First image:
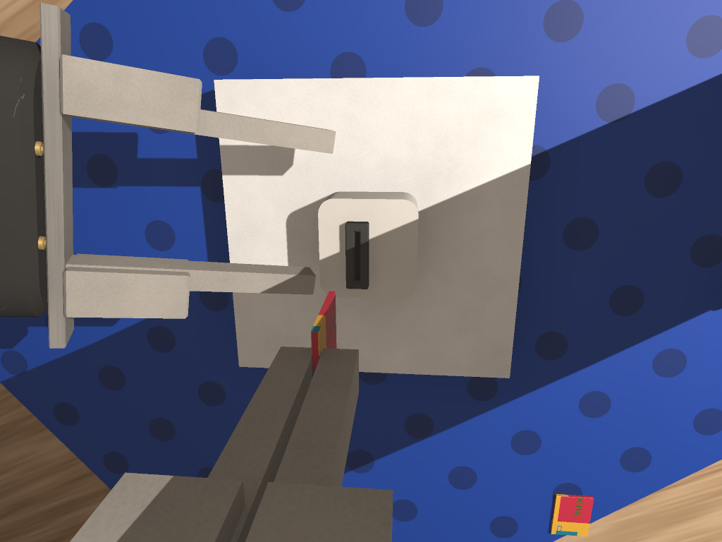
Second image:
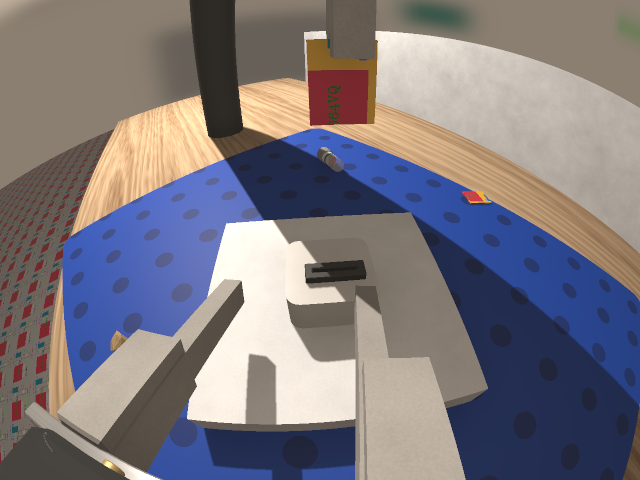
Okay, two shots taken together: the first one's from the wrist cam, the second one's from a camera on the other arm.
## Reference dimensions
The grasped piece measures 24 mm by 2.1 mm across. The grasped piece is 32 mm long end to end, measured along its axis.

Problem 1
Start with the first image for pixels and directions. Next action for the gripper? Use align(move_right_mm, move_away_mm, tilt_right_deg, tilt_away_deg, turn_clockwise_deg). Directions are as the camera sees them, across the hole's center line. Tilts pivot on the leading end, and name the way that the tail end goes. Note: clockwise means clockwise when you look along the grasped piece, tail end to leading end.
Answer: align(-0.5, -1.3, 0, 1, 0)
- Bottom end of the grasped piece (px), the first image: [333, 325]
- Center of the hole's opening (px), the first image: [356, 257]
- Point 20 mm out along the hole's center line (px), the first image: [352, 269]
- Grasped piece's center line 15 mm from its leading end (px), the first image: [325, 345]
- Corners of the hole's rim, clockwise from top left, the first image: [354, 232], [359, 232], [359, 281], [354, 280]
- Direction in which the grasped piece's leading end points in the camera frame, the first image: [0.09, -0.29, 0.95]
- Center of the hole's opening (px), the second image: [335, 268]
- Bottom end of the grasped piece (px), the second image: [342, 123]
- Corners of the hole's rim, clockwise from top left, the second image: [312, 268], [357, 265], [357, 268], [312, 271]
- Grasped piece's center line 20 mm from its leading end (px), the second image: [342, 71]
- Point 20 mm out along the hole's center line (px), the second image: [336, 241]
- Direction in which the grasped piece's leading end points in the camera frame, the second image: [0.03, 0.75, 0.66]
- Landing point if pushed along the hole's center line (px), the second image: [337, 268]
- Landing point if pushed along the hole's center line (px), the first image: [357, 259]
